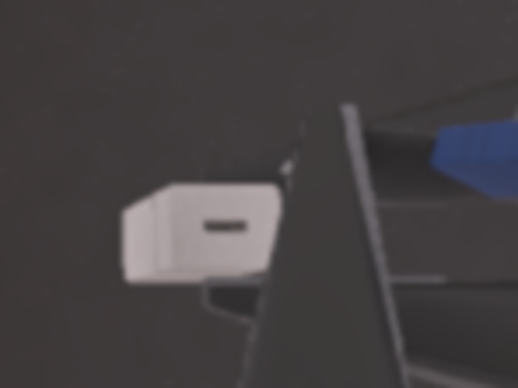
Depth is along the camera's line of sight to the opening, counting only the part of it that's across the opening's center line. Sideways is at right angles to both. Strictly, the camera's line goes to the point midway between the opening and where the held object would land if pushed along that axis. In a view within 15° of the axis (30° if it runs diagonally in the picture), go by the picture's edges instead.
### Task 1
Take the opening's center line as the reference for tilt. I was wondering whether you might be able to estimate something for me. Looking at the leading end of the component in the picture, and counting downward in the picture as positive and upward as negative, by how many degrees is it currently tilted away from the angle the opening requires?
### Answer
-11.8°
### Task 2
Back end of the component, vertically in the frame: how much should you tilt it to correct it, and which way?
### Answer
11.8°, up
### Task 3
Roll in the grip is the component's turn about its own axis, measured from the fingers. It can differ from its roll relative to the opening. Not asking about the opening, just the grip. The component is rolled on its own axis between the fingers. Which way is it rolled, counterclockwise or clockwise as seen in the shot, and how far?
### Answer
Clockwise, 19.6°
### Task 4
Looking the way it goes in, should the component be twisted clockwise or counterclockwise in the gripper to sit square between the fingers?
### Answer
It should be twisted counterclockwise in the gripper.
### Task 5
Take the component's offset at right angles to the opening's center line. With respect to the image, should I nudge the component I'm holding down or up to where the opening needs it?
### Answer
down
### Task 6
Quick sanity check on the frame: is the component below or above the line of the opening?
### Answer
Above
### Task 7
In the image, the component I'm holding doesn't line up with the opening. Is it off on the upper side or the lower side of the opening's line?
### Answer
upper
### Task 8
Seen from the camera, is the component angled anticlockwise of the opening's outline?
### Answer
No
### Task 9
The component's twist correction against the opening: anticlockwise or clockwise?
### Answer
The twist correction is anticlockwise.
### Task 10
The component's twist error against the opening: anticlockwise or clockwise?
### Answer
The twist error is clockwise.
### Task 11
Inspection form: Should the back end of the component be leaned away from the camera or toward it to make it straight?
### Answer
The back end should be leaned 11.9° toward the camera.
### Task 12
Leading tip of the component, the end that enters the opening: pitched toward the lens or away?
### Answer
Toward the lens
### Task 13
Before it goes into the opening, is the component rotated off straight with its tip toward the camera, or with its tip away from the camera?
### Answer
It's rotated with its tip toward the camera.
